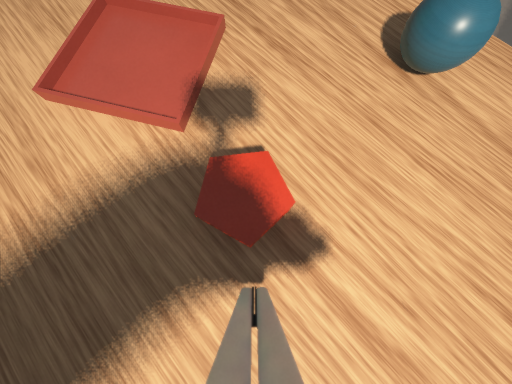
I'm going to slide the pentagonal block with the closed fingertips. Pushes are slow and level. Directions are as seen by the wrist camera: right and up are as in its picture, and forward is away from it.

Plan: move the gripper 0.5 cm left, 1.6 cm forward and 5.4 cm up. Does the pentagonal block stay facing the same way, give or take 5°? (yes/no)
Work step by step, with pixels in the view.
The push goes from [254, 292] to [247, 211].
In the view, it goes mostly up.
The center of mass is at [244, 197].
The push's line passes through the center of mass.
Pushing up, through the center of mass, slides it with almost no turn.
Answer: yes

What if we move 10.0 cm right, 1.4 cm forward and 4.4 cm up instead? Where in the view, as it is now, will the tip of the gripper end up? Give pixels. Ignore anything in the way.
[387, 225]
